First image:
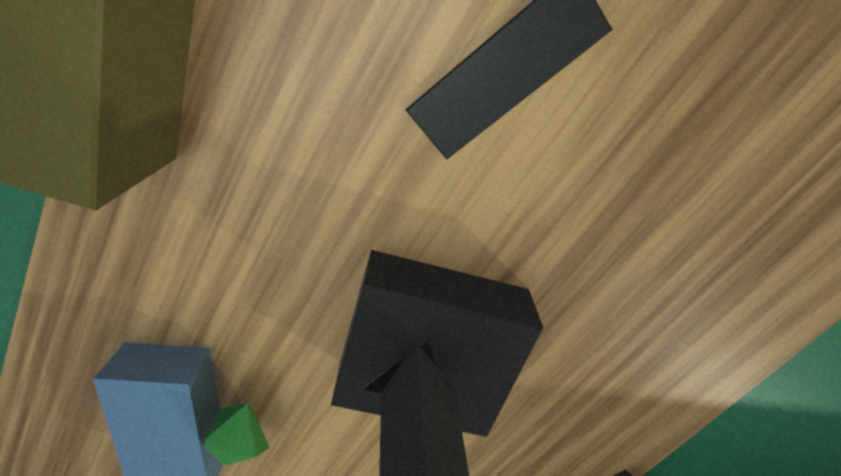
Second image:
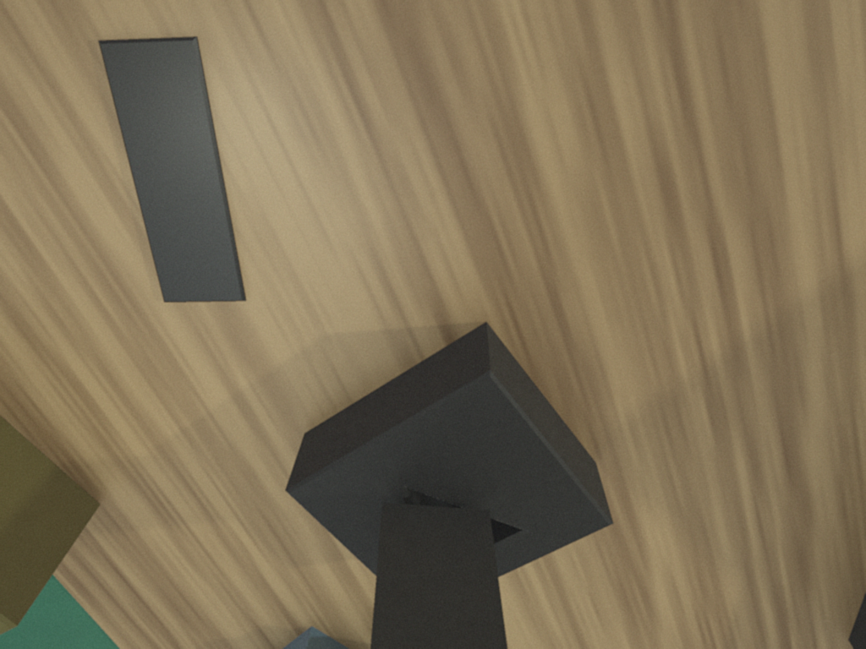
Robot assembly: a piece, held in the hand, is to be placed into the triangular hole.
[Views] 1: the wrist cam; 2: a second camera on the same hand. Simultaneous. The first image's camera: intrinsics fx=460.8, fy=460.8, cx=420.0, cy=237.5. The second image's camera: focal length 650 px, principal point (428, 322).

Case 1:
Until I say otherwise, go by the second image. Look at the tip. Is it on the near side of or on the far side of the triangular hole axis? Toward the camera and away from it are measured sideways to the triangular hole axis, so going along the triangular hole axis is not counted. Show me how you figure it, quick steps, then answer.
The second image: tip at (432, 526), triangular hole at (450, 537)
The first image: tip at (417, 372), triangular hole at (411, 382)
Let g be the gap along the axis, d the offset away from the second image's camera, and s the offset to the right in the second image
s ≈ -3.9 mm
In the second image it looks -2.0 mm out along the axis: 0.72 g + 0.7 d + 0.01 s = -2.0
In the first image it looks 1.6 mm across the axis (right is positive): -0.79 d + 0.62 s = 1.6
Solving: g = 2.2 mm, d = -5.1 mm
Answer: Near side

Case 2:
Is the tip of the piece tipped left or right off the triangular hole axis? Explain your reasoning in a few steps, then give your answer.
Tip at (432, 526)
20 mm back along its center line: (434, 605)
If it were straight, that would be at (429, 608)
The difference has a component of 5.2 px right
At about 5.51 px/mm, that's 5.2 / 5.51 = 0.9 mm
Its rear end leans asin(0.9 / 20) = 3° that way, so its tip points left
Answer: Left

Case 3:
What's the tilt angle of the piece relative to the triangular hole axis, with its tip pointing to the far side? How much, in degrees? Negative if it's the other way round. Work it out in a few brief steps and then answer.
Tip at (432, 526)
20 mm back along its center line: (434, 605)
If it were straight, that would be at (429, 608)
The difference has a component of 2.7 px to the near side
At about 3.75 px/mm, that's 2.7 / 3.75 = 0.7 mm
Its rear end leans asin(0.7 / 20) = 2° that way, so its tip points to the far side
Answer: 2

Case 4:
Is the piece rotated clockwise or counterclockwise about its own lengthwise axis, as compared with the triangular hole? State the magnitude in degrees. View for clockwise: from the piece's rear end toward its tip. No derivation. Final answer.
Counterclockwise, 18°
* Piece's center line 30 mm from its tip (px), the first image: (424, 466)
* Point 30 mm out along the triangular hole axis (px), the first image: (409, 473)
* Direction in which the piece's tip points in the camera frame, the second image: [-0.01, -0.43, 0.90]
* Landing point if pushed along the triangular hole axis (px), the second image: (433, 518)
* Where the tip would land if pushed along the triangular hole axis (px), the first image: (417, 367)
